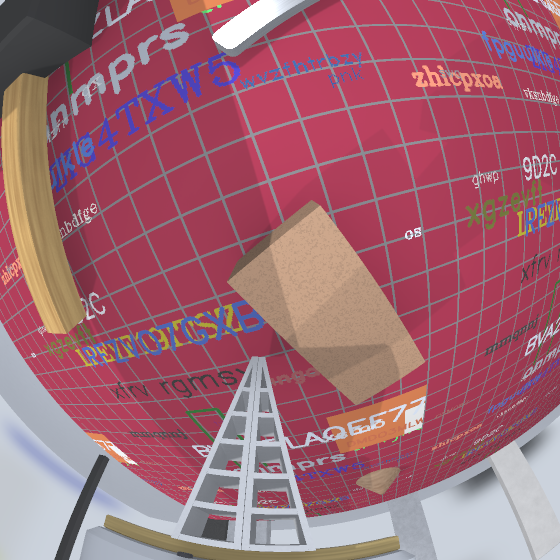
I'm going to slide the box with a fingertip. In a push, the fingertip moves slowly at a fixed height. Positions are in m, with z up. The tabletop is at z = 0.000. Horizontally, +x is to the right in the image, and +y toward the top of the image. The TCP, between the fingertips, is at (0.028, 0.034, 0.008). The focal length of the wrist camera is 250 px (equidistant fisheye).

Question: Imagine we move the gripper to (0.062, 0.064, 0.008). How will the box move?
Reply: It slides along with almost no turn.

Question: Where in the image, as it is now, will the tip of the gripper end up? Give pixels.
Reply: (330, 316)

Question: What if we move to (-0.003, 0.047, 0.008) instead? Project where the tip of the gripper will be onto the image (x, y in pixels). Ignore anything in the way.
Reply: (198, 345)
